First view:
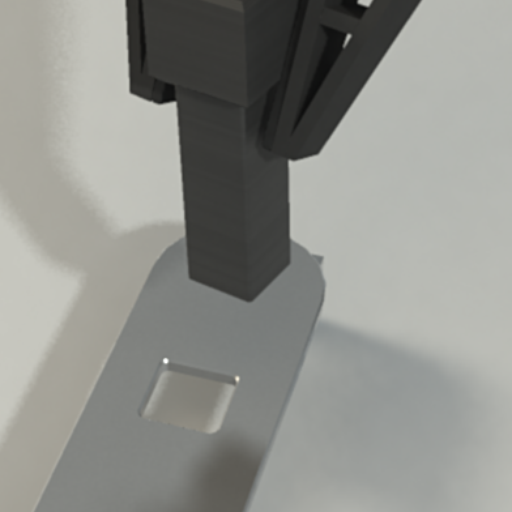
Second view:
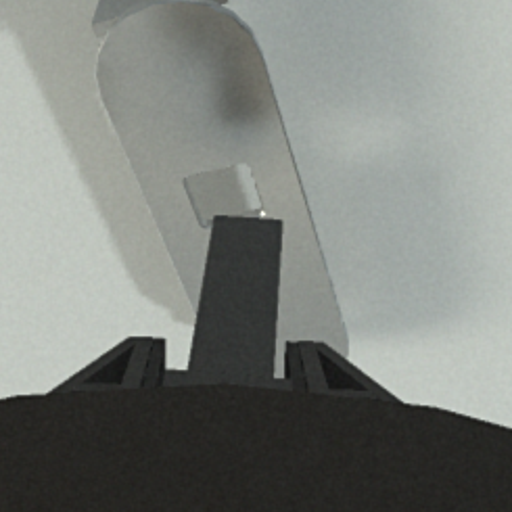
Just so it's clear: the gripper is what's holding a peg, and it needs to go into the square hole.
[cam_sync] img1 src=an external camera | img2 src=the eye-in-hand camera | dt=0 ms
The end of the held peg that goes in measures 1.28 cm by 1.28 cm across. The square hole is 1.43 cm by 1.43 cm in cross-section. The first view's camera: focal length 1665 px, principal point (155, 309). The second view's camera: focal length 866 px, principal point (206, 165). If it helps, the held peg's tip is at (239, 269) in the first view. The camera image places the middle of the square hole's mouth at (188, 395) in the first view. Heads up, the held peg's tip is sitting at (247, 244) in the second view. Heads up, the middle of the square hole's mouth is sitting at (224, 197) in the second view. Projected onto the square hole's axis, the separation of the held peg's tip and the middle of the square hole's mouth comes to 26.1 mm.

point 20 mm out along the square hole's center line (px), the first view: (187, 314)
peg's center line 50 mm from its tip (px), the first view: (228, 9)
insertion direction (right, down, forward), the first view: [0.02, 0.72, 0.70]
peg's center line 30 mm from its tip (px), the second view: (233, 363)
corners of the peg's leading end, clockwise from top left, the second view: (213, 214), (283, 219), (279, 273), (212, 268)
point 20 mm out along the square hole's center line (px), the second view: (222, 258)
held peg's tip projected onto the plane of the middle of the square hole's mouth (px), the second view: (246, 164)
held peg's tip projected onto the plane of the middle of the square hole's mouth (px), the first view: (237, 376)

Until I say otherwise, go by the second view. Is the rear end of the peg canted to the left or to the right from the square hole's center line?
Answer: left

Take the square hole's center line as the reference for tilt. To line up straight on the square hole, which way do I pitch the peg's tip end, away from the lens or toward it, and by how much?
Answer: Toward the lens, 2°

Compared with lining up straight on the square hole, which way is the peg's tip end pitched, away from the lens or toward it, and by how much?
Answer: Away from the lens, 2°

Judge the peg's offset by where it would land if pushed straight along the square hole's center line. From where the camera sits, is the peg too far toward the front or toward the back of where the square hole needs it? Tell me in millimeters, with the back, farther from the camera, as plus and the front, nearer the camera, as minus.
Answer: -9 mm

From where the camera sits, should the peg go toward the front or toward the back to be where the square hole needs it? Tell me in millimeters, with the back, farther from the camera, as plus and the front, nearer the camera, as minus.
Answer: +9 mm

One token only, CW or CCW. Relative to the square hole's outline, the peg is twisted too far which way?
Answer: CW

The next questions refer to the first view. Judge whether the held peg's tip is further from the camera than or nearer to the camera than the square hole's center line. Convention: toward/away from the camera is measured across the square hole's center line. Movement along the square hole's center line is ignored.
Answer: further

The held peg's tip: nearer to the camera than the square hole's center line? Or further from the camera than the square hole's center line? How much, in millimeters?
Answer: further, 5 mm
